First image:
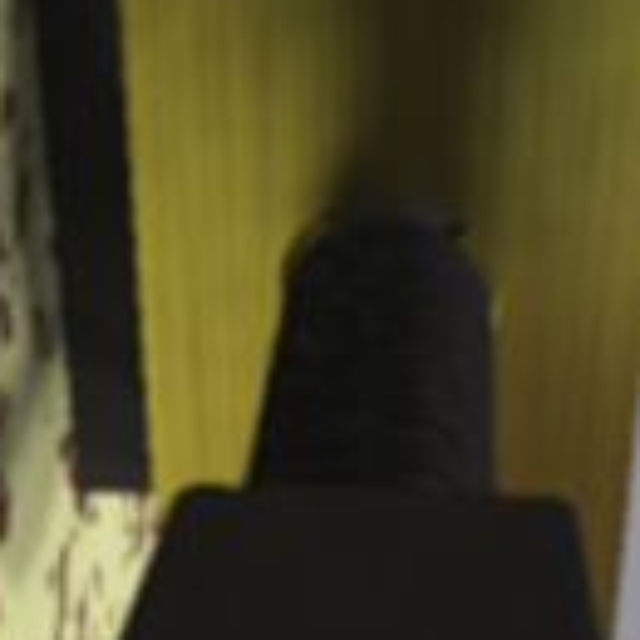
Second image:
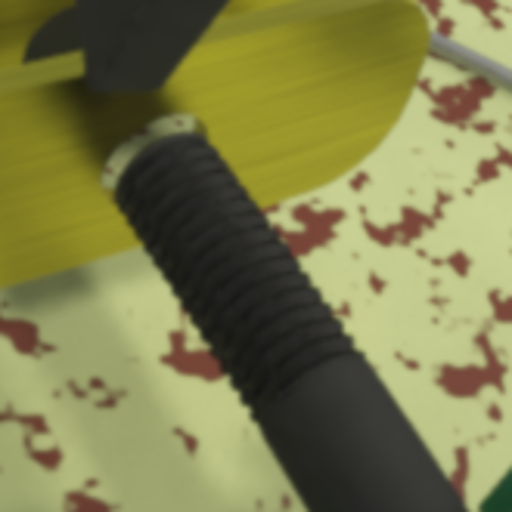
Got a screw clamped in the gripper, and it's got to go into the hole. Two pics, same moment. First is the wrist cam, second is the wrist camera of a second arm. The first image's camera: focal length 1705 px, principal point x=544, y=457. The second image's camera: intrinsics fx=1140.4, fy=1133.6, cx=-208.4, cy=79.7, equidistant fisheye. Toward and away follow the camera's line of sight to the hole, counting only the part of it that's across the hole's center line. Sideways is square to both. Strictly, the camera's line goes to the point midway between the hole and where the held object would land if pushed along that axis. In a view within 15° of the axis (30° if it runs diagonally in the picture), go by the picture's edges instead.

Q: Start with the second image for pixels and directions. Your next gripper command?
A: It's lined up and straight, so push it straight in.
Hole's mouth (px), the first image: x=387, y=299
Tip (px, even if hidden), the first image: x=387, y=308
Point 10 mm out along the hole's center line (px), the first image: x=381, y=362
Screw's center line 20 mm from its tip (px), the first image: x=373, y=447
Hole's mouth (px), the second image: x=155, y=162
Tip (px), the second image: x=161, y=171
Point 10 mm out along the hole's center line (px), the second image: x=192, y=213
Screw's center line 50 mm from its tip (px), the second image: x=360, y=468
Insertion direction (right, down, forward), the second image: [-0.28, -0.63, 0.73]
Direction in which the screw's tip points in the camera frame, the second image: [-0.28, -0.63, 0.73]
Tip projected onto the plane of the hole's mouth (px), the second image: x=155, y=162
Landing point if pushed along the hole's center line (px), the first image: x=388, y=297
